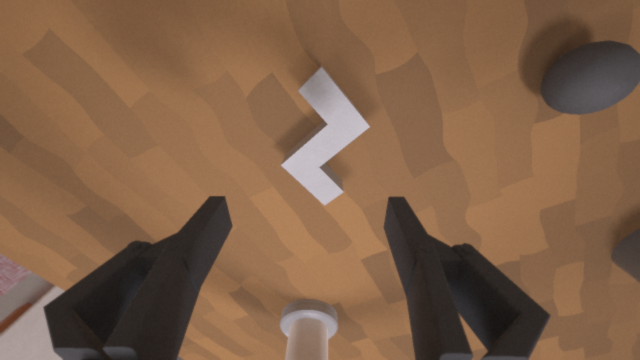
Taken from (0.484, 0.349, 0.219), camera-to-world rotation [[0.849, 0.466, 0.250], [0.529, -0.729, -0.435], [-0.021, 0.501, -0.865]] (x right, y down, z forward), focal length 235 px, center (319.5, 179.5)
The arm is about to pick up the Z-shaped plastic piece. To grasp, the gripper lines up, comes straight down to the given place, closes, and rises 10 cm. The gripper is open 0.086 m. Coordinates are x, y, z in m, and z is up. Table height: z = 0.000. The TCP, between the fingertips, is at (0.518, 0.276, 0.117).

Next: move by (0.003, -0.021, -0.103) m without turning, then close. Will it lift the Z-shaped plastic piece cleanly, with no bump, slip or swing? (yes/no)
yes

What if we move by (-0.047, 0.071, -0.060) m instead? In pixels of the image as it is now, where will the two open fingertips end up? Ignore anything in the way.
(233, 33) and (379, 31)

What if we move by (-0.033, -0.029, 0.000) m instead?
(156, 221) and (306, 222)
